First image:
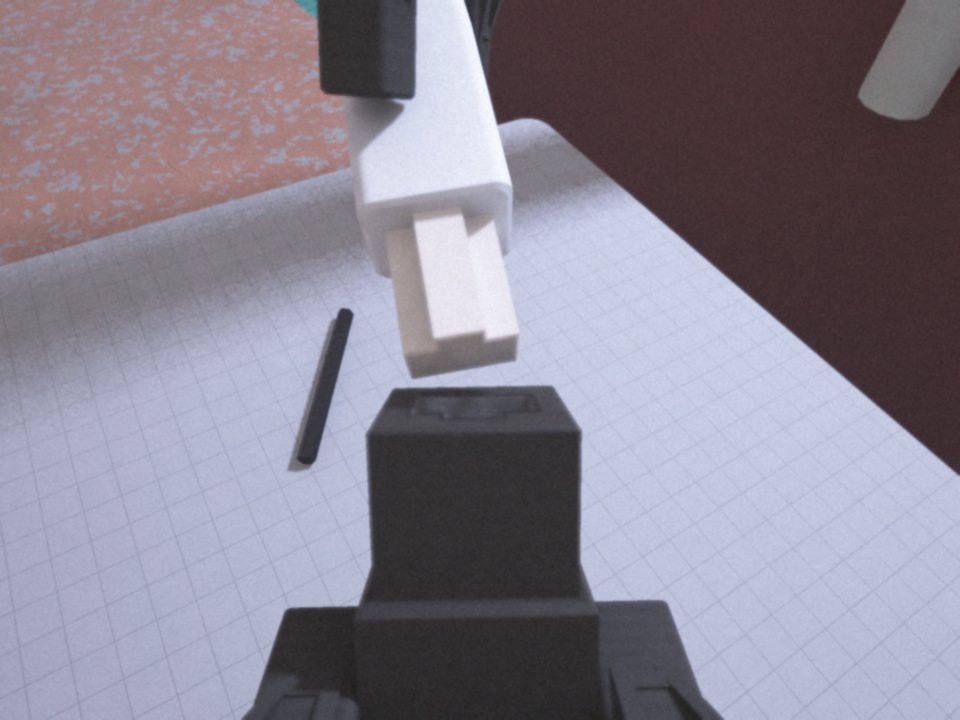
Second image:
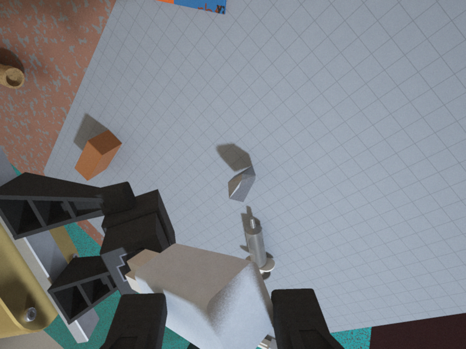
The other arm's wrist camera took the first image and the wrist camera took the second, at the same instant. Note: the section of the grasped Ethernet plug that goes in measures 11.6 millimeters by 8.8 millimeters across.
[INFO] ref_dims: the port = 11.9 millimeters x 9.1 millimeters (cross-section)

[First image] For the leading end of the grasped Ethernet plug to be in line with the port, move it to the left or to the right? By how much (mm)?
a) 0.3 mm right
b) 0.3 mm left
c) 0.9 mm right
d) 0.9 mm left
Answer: c
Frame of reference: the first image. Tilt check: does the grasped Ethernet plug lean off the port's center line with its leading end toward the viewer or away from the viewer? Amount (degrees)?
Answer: Toward, 32.8 deg
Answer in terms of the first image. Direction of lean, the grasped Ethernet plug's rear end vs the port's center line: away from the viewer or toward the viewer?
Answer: Away
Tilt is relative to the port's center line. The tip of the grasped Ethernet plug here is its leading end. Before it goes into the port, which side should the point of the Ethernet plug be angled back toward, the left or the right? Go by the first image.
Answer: It should be angled back toward the left.
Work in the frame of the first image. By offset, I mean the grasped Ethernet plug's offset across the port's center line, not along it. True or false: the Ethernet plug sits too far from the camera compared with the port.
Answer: True
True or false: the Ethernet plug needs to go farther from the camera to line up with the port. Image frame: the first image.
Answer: False
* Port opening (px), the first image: (473,403)
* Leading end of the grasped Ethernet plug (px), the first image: (463,358)
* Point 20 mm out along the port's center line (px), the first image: (470,199)
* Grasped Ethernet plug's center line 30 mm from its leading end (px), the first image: (421,135)
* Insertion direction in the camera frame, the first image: [0.01, 0.99, 0.16]
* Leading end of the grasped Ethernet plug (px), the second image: (143,270)
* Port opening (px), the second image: (138,267)
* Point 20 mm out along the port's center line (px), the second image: (135,312)
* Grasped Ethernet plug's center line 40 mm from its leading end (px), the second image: (225,305)
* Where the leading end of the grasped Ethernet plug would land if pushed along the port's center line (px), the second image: (144,262)
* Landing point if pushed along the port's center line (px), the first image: (464,399)
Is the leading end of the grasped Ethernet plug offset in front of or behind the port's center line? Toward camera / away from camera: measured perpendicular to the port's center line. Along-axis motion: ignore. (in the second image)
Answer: In front
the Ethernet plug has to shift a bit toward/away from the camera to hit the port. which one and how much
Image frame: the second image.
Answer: away, 1.7 mm
